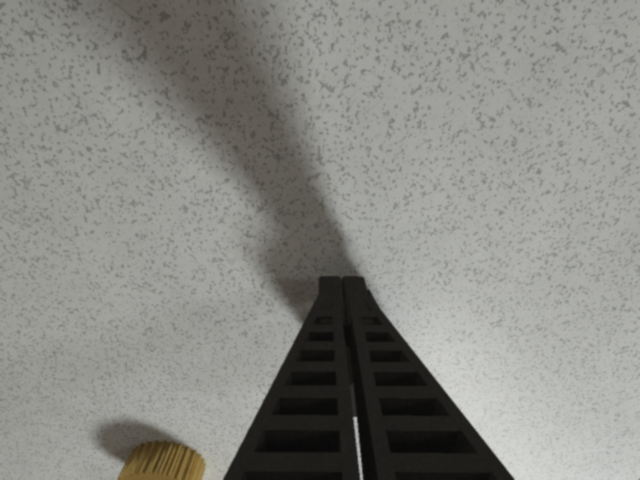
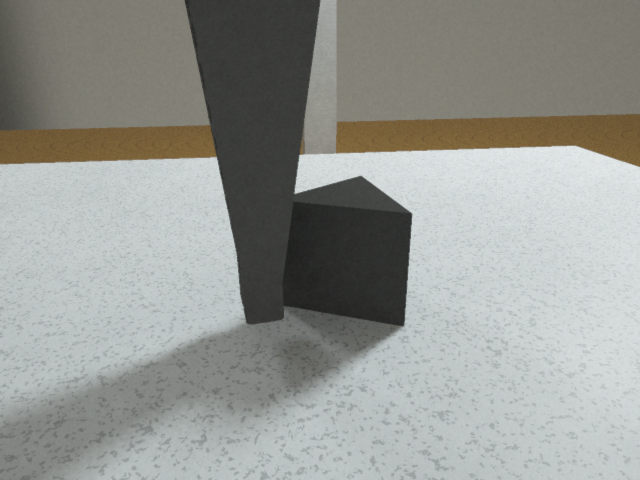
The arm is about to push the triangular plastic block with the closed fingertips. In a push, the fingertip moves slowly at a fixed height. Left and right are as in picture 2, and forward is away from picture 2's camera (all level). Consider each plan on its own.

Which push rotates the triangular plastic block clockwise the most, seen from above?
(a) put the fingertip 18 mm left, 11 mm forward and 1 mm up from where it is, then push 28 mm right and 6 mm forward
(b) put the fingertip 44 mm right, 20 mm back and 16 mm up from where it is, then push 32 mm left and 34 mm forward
(b)

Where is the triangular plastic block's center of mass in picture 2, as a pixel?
(347, 248)

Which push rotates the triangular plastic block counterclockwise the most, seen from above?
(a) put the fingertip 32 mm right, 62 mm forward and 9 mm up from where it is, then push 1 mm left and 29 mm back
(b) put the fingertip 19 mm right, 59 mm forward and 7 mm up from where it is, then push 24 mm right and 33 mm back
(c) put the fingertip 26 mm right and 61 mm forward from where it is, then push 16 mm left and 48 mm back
(c)

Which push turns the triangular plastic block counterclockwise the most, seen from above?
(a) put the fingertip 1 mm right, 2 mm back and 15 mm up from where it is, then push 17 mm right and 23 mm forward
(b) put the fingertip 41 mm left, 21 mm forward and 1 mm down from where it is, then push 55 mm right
(b)
